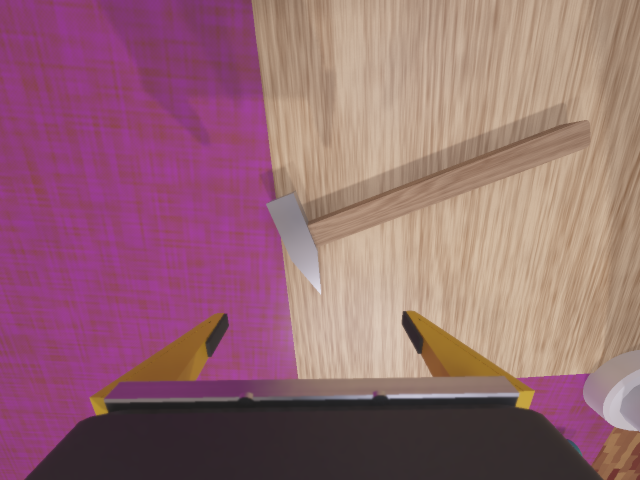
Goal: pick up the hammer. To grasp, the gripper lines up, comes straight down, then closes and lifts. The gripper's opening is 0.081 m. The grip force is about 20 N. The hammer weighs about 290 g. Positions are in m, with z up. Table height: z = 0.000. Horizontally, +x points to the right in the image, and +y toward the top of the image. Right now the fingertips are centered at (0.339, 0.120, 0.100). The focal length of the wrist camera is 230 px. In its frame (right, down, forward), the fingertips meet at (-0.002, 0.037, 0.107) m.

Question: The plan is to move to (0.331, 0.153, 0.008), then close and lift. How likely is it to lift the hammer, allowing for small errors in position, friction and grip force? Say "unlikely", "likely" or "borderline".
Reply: unlikely
